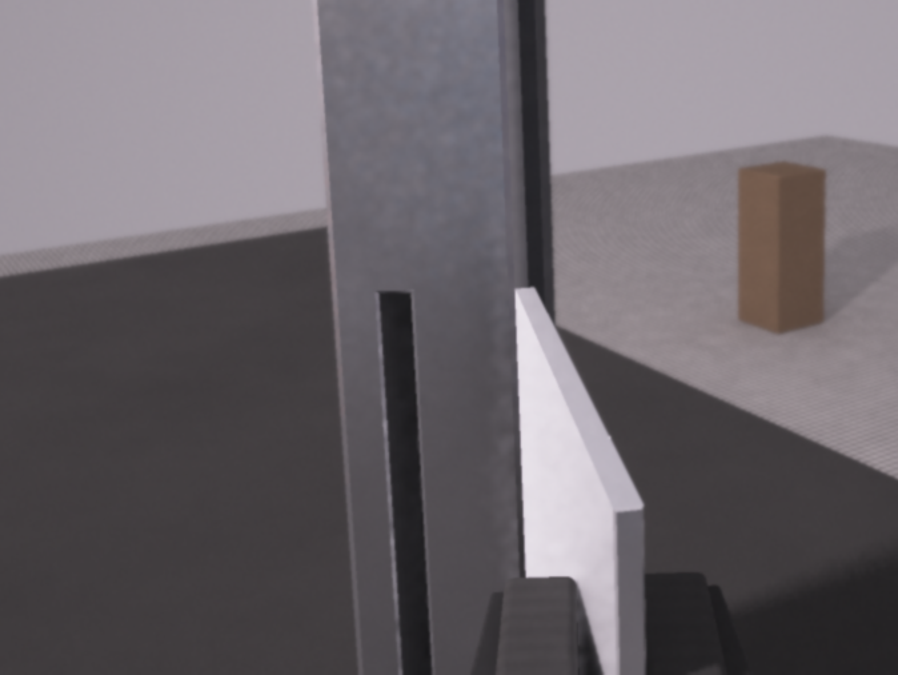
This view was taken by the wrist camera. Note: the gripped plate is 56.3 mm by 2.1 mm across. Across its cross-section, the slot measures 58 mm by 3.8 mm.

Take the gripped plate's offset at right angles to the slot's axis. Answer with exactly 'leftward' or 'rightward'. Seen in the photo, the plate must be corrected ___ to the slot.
leftward

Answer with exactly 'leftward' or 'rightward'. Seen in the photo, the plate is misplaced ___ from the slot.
rightward

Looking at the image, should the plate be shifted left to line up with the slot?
Yes

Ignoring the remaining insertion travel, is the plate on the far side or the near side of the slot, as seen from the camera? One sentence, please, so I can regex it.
It is on the near side.

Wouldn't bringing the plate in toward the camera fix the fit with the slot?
No

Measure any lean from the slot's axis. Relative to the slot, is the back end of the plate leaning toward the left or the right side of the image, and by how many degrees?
Toward the right side, 10 degrees

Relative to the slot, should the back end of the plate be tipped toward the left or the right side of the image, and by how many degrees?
Toward the left side, 10 degrees

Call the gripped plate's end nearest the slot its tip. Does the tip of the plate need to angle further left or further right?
Further right

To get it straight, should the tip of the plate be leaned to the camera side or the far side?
Lean it 2° to the camera side.

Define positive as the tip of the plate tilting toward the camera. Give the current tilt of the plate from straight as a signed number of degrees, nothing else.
-2

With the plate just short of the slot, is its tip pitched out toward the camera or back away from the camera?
Back away from the camera
